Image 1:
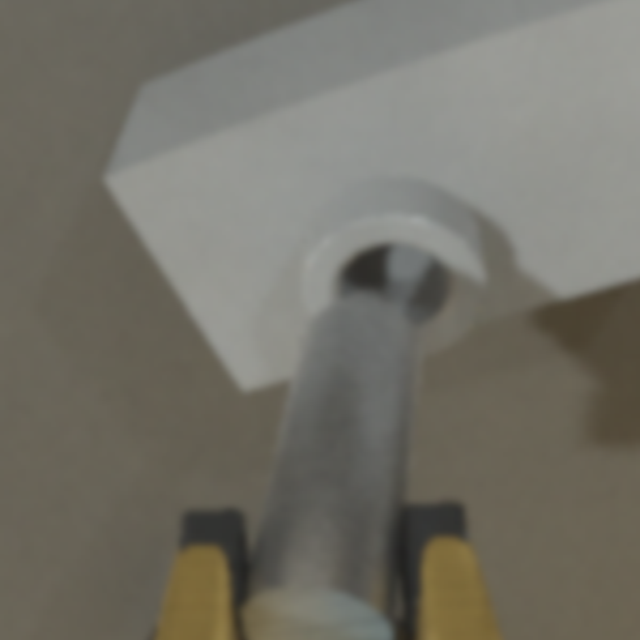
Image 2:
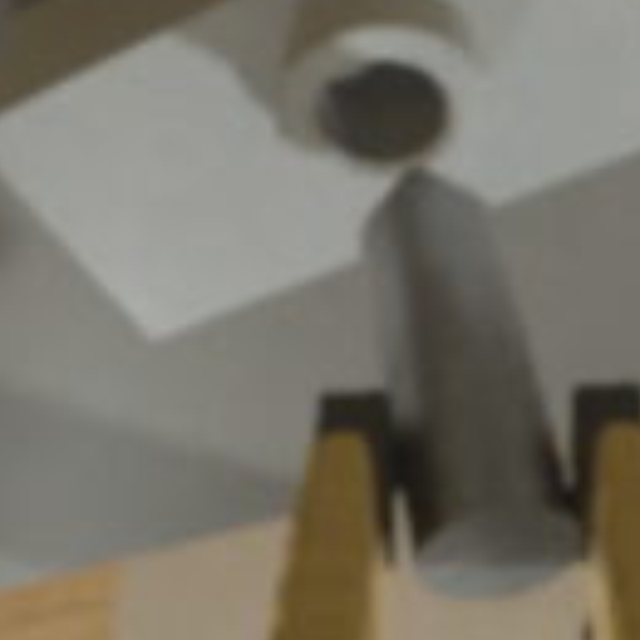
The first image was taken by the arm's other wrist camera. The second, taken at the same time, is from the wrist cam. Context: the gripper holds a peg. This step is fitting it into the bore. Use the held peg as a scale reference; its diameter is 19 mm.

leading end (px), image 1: [369, 302]
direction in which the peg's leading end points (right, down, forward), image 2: [-0.21, -0.68, 0.70]
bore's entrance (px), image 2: [383, 119]
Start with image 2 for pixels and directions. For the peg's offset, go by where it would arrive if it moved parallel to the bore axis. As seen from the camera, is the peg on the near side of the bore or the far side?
far
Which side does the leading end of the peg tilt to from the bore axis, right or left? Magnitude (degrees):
left, 5.2°
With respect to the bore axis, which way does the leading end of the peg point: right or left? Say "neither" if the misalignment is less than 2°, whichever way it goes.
left
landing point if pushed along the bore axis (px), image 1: [370, 269]
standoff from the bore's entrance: 9 mm
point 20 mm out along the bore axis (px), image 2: [387, 209]
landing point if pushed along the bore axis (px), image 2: [413, 144]
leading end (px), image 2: [416, 183]
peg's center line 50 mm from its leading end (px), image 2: [477, 459]
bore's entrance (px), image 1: [394, 293]
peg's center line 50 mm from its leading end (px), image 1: [329, 545]
